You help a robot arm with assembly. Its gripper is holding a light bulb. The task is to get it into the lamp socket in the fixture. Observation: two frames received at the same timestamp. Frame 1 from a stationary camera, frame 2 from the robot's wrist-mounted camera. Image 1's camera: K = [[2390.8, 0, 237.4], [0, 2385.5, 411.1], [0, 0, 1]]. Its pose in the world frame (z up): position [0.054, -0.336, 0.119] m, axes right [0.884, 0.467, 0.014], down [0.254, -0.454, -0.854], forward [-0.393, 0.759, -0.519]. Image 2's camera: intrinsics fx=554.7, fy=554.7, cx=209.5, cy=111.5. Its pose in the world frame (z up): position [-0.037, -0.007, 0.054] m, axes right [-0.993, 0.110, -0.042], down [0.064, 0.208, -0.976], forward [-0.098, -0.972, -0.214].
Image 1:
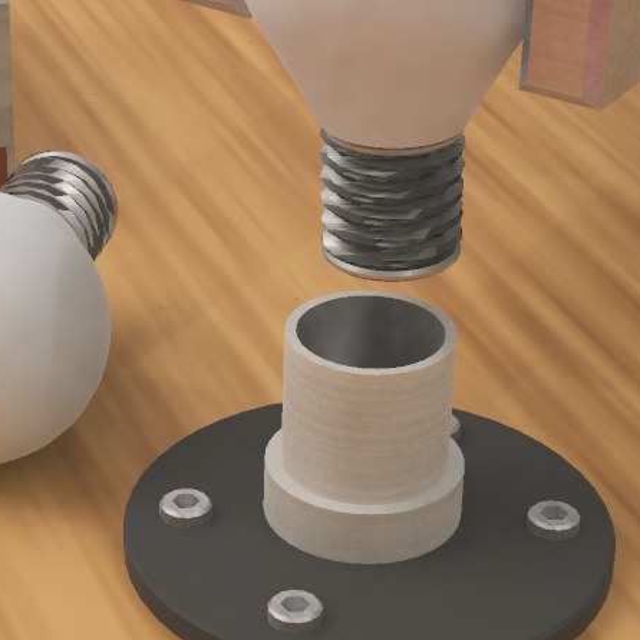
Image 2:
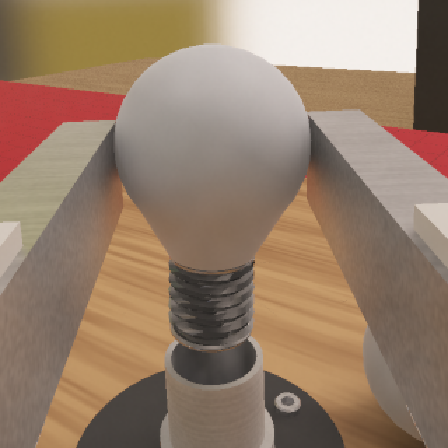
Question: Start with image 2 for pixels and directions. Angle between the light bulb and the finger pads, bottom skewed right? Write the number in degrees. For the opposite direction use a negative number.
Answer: -3

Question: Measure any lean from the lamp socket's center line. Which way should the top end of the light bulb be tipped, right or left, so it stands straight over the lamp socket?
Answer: It should be tipped left.

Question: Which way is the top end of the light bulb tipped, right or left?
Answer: It's tipped right.

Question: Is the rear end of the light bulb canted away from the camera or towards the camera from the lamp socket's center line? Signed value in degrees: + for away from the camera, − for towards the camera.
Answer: -1

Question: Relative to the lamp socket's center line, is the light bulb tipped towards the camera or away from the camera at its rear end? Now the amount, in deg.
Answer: towards, 1°

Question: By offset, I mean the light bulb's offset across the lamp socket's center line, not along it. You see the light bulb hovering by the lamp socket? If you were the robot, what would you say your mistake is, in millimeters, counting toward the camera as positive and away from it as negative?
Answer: +3.7 mm

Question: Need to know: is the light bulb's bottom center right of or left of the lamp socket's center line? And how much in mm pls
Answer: left, 0.2 mm
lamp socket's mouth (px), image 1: [370, 331]
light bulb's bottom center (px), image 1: [391, 253]
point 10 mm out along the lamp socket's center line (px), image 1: [374, 256]
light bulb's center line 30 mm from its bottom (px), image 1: [394, 10]
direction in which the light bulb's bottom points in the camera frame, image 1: [0.02, 0.87, 0.49]
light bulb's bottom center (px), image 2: [211, 327]
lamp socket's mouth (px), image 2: [213, 355]
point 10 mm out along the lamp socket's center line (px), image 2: [211, 312]
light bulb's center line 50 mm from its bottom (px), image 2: [212, 77]
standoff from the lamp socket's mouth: 9.0 mm
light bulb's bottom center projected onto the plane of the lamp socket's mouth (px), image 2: [213, 367]
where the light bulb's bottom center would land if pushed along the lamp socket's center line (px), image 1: [387, 319]

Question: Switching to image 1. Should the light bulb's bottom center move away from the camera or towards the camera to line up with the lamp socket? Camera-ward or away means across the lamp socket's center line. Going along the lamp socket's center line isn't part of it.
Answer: towards

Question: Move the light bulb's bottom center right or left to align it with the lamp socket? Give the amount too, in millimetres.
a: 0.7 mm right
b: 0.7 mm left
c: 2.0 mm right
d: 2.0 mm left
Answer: d
